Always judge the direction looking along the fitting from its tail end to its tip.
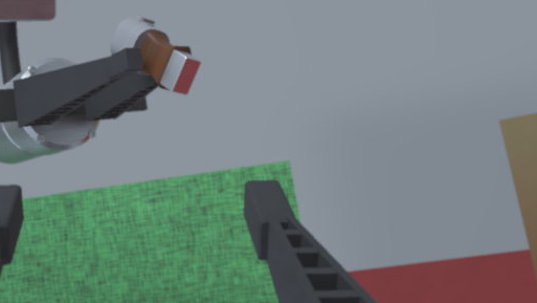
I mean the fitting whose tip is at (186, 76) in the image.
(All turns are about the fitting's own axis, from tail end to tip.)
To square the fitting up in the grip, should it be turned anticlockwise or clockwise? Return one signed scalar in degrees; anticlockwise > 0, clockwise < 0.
-15
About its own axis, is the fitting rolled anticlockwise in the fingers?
yes
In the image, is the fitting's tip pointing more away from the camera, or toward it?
toward
